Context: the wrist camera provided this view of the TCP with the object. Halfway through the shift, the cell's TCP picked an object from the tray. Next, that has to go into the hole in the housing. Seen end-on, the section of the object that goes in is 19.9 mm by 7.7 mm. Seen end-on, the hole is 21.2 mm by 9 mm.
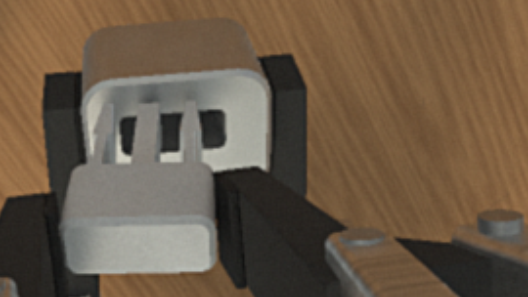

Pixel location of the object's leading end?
(150, 119)
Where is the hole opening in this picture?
(173, 132)
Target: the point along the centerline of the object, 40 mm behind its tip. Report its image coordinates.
(137, 242)
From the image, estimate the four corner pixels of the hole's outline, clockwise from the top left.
(118, 117), (225, 108), (226, 147), (121, 156)
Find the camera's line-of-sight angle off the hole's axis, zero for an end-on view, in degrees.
29.3°
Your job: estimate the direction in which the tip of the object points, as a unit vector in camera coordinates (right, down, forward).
[0.05, -0.53, 0.85]
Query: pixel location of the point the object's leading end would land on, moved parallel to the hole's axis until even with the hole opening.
(150, 116)
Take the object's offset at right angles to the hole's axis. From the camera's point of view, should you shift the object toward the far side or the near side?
The far side
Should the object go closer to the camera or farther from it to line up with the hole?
Farther
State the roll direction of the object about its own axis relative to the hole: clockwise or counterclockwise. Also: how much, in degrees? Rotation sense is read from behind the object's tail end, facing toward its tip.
0.0°
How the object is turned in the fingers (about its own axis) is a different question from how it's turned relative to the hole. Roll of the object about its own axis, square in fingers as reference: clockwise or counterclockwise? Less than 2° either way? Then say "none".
none
